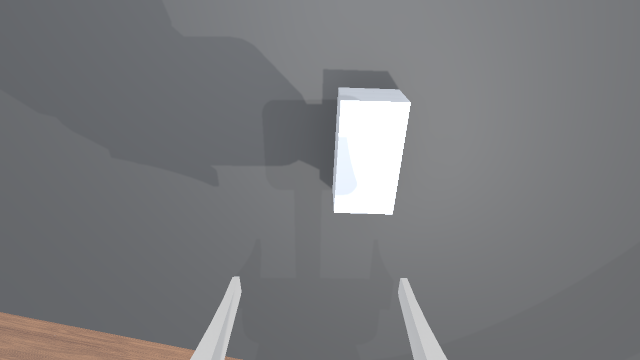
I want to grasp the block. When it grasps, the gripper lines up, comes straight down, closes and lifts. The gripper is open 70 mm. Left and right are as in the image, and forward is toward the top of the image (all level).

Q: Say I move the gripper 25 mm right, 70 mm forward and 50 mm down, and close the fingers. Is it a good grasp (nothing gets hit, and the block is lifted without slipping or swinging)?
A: Yes

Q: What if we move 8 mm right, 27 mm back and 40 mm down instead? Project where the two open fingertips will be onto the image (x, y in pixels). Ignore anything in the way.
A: [274, 267] and [393, 268]

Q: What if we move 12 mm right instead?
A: [268, 283] and [427, 285]

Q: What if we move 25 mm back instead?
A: [245, 322] and [392, 323]

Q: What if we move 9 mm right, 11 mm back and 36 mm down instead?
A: [273, 249] and [399, 250]

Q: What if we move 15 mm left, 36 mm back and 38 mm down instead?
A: [236, 279] and [354, 280]

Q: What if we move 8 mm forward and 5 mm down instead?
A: [240, 263] and [398, 264]

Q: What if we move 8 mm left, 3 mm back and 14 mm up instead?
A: [213, 314] and [385, 315]
